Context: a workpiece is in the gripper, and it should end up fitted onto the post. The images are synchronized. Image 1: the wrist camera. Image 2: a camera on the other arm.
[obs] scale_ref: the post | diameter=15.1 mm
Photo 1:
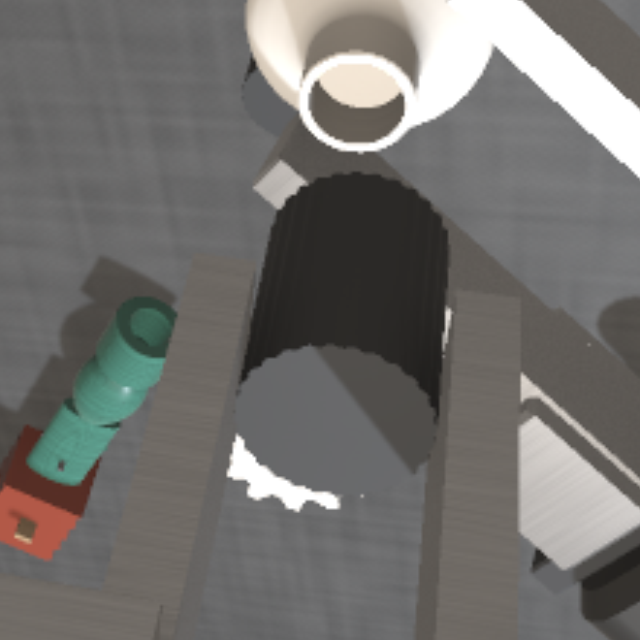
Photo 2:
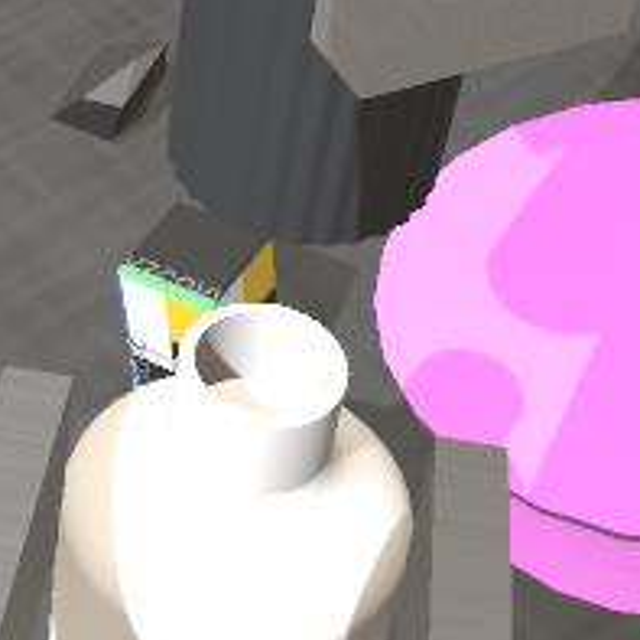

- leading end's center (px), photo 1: (359, 245)
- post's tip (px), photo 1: (356, 103)
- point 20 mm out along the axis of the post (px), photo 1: (341, 193)
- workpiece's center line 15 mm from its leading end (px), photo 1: (347, 328)
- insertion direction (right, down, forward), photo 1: [0.19, -0.59, 0.78]
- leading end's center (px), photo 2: (301, 153)
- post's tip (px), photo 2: (263, 361)
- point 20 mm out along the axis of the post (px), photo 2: (295, 191)
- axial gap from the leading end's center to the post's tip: 27 mm
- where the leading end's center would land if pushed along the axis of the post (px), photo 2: (257, 390)
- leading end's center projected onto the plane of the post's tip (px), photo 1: (376, 120)
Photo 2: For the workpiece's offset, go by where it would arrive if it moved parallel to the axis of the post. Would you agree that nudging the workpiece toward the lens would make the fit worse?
Yes
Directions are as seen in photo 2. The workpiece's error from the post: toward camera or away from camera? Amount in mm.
Toward camera, 3 mm.
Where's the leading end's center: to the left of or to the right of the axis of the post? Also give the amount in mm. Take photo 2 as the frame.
0 mm
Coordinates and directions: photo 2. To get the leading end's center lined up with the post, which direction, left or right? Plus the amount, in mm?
0 mm
